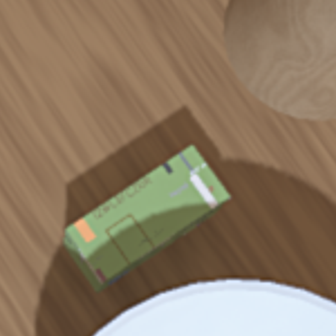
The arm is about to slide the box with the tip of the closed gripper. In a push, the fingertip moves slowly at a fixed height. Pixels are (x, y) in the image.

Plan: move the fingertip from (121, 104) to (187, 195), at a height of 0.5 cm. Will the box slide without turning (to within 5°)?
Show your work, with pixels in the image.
In the image, it goes mostly down.
The center of mass is at (143, 221). Projected to the push's height, it's at (140, 226).
The push's line passes right of the center of mass.
Pushing down, right of the center of mass, turns it clockwise.
Answer: No
